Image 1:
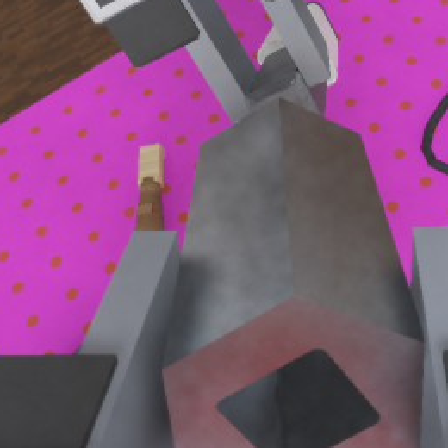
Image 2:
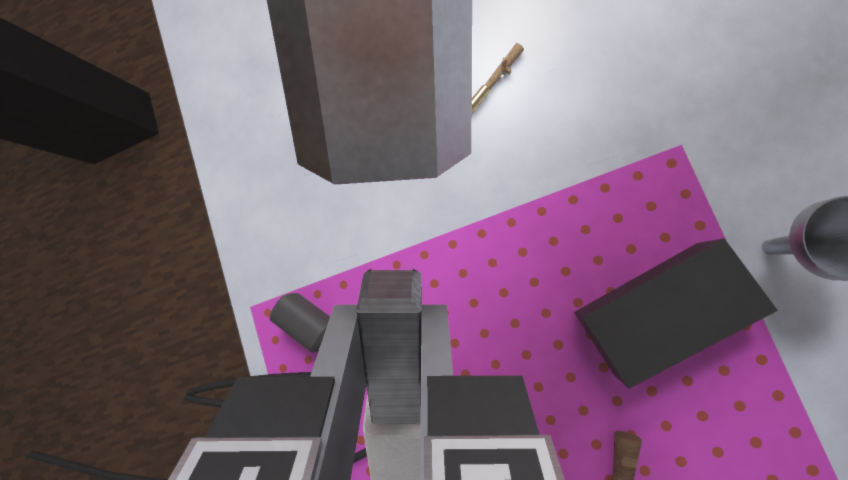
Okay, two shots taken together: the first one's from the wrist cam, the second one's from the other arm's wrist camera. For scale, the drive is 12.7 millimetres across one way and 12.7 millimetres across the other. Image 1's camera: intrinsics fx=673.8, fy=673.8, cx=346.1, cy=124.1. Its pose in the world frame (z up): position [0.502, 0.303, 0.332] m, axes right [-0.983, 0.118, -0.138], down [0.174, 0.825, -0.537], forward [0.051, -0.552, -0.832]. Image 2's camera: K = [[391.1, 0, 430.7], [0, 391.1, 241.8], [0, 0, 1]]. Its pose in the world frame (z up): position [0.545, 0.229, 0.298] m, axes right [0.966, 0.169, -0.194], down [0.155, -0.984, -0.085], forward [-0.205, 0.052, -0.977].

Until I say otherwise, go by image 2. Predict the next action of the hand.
Tilt the gripped adapter's tail end 9° nearer to the camera, pivoting on its leading end. Twist it 5° clockwise, as seen from its tail end. Shift the gripped adapter 1 mm to the left and 4 mm nearer to the camera. Then guide it straight on.
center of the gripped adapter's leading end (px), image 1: [283, 178]
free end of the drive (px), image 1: [283, 113]
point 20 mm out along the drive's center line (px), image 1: [274, 146]
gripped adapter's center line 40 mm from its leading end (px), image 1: [295, 345]
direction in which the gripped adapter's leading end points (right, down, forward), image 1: [-0.12, -0.42, 0.90]
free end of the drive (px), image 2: [390, 283]
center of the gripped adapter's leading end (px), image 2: [386, 160]
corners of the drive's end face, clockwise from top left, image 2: [367, 267], [416, 267], [415, 301], [361, 301]
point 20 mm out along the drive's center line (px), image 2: [384, 196]
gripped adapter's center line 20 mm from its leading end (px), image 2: [374, 32]
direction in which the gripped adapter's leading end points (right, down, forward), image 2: [0.04, 0.90, 0.43]
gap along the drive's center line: 25 mm
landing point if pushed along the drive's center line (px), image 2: [392, 269]
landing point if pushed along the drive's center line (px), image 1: [293, 132]
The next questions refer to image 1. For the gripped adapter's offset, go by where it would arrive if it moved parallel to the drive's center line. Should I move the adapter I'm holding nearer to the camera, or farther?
I should move it nearer.
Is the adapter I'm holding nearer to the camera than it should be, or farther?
It's farther than it should be.
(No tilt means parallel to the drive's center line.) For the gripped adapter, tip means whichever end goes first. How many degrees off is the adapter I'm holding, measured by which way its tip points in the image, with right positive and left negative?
-8°
